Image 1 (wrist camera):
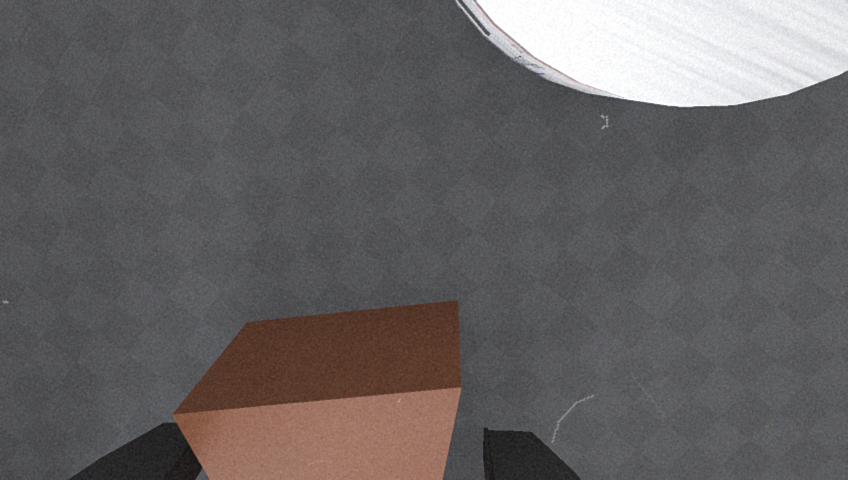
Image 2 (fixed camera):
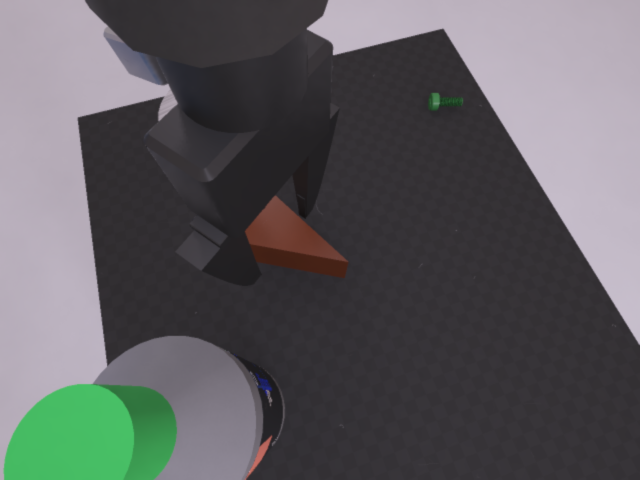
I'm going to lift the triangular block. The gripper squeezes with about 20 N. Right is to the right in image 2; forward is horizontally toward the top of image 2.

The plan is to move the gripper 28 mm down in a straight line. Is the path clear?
No.
